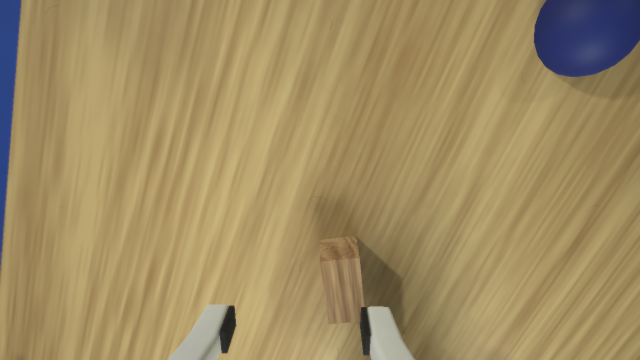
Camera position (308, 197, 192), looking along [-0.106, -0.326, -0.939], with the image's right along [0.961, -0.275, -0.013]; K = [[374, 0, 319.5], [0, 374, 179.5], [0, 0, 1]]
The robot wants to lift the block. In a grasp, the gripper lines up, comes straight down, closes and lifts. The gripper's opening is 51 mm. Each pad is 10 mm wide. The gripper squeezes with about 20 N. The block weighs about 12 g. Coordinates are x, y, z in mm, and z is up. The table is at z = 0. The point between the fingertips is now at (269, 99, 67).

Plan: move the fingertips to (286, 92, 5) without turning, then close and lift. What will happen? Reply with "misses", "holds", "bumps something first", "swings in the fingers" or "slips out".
holds

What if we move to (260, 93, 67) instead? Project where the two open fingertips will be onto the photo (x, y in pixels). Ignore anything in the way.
(219, 331) and (341, 333)

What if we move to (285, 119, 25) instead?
(271, 218) and (374, 219)

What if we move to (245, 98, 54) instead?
(192, 309) and (305, 310)

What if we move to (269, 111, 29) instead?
(243, 244) and (347, 245)

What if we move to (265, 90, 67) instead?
(234, 334) and (356, 336)

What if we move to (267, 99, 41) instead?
(242, 278) and (349, 279)

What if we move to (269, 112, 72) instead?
(221, 295) and (353, 297)
